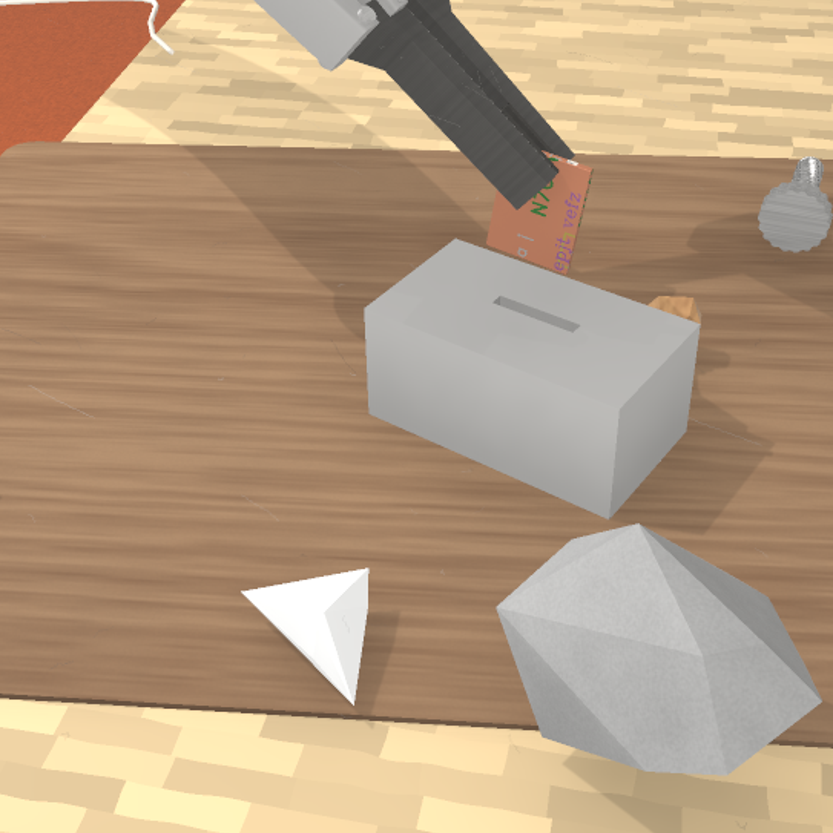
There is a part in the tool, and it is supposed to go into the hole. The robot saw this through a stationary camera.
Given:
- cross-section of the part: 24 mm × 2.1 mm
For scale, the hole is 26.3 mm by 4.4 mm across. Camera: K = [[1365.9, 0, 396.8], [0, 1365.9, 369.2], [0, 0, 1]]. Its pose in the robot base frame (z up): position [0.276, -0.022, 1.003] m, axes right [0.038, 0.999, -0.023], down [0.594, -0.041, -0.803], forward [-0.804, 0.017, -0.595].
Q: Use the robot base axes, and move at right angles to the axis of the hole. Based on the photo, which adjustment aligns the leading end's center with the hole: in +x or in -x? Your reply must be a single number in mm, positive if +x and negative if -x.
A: +2.0
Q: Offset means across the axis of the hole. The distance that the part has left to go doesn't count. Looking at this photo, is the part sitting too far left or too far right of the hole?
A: It's sitting too far left.
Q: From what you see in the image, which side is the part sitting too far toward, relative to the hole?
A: The left
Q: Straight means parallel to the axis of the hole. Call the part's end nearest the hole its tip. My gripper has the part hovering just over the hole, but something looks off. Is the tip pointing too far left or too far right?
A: Too far left.
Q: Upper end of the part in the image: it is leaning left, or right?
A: right
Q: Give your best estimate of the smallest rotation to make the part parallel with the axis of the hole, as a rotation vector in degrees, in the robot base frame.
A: [8, -1, 0]
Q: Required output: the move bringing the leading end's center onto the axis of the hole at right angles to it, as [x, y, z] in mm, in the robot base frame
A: [2.0, 2.8, 0.0]
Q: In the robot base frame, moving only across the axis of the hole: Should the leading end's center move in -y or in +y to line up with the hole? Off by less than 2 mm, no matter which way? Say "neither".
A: +y
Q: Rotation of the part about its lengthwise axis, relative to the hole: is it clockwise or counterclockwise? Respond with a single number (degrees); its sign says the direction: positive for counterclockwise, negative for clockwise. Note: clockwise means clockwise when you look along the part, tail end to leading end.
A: +8.7
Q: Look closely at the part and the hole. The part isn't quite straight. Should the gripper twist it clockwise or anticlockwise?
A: clockwise
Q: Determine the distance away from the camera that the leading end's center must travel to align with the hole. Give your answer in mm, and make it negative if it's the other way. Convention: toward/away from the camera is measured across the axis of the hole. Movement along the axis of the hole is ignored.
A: -1.6
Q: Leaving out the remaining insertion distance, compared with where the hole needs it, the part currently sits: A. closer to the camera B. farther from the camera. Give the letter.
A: B
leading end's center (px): (527, 258)
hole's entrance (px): (535, 313)
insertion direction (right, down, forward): [0.02, 0.80, 0.60]
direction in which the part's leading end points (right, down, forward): [-0.13, 0.79, 0.60]
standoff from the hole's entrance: 17.0 mm
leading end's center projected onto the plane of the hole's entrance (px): (525, 310)
